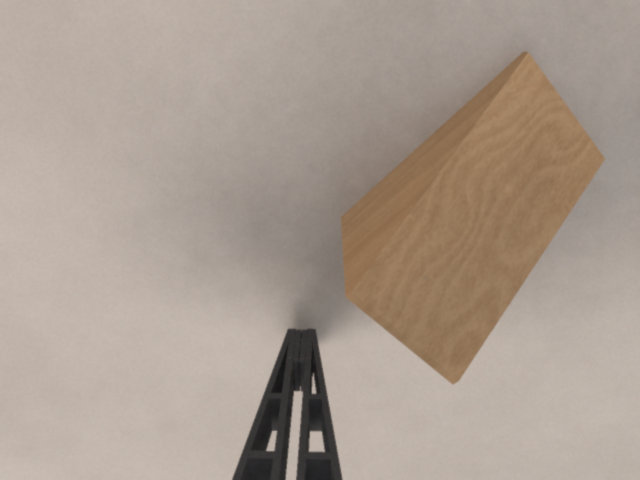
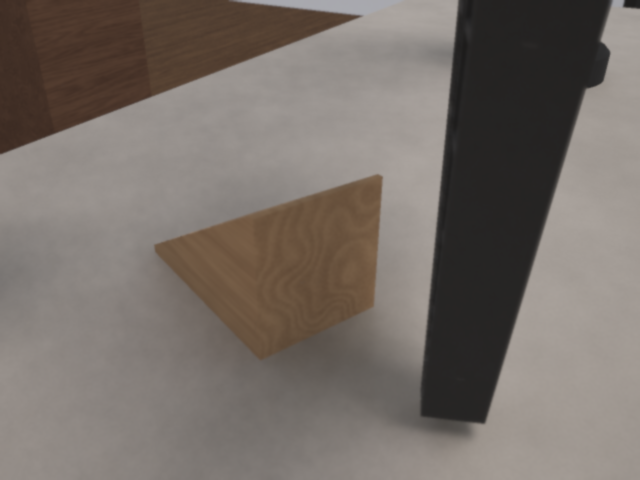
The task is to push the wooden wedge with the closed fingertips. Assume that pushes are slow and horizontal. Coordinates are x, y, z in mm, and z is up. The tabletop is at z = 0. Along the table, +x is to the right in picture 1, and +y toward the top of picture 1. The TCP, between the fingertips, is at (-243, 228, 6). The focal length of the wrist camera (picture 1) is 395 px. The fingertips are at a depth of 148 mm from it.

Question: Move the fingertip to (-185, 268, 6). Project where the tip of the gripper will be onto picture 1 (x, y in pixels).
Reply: (477, 253)

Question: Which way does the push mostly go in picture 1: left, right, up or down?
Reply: right

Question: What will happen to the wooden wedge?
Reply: It slides, and turns counterclockwise by about 45° (seen from above).

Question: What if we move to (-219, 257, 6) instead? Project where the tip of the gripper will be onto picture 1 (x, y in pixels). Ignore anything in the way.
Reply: (369, 279)
